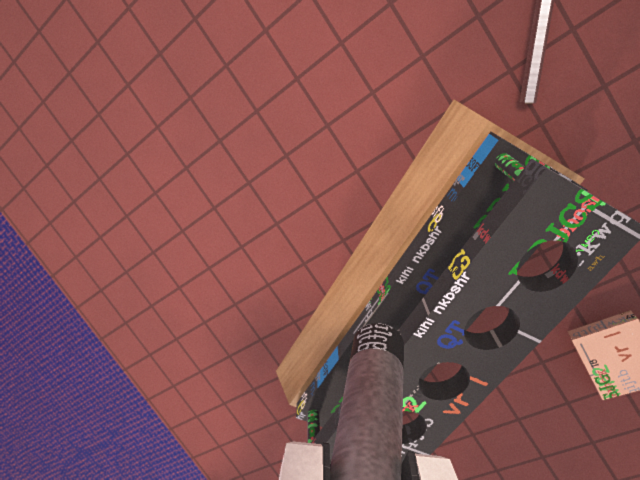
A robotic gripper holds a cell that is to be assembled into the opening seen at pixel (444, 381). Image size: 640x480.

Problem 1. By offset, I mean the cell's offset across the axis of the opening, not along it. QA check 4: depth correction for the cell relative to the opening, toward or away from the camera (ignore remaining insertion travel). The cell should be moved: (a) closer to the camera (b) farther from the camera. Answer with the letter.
b

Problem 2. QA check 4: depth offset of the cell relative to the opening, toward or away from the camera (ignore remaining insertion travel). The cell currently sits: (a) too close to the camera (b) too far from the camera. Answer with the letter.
a

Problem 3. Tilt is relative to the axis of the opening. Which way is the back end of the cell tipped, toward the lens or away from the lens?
Toward the lens

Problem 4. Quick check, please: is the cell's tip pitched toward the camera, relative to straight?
No

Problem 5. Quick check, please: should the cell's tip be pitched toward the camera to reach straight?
Yes

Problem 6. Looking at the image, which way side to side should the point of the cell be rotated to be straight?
Left

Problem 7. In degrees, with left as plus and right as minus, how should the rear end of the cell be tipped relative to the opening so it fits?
-11°

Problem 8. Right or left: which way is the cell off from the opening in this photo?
It's off to the left.
